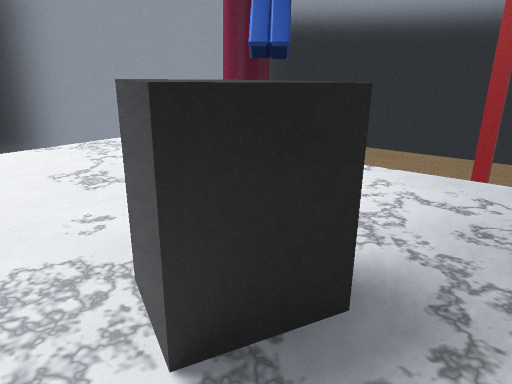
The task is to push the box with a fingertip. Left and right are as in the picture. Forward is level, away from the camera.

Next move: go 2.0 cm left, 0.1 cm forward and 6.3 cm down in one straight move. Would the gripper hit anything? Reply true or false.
true
